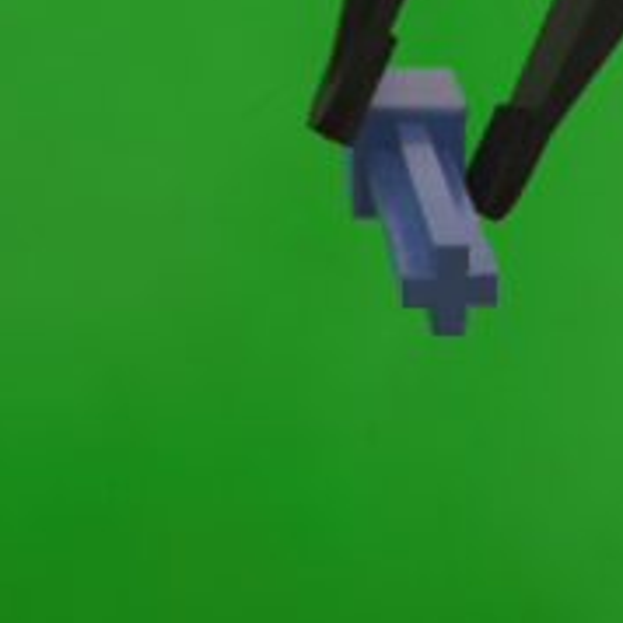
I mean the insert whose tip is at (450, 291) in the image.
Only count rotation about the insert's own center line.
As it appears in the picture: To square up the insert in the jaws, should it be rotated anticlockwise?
No

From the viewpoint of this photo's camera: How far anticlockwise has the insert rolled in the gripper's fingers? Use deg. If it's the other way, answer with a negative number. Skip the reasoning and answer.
28

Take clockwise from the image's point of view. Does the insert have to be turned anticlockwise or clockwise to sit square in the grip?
Clockwise

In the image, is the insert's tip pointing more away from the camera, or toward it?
Toward
